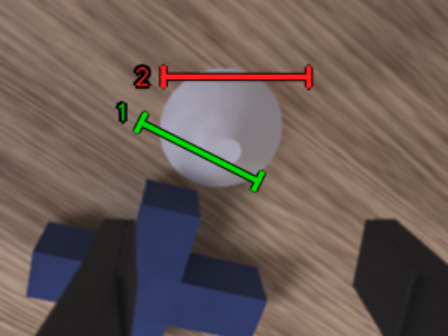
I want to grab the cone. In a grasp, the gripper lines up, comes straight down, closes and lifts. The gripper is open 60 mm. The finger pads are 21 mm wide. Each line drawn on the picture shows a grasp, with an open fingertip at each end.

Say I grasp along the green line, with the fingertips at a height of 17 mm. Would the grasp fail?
Yes
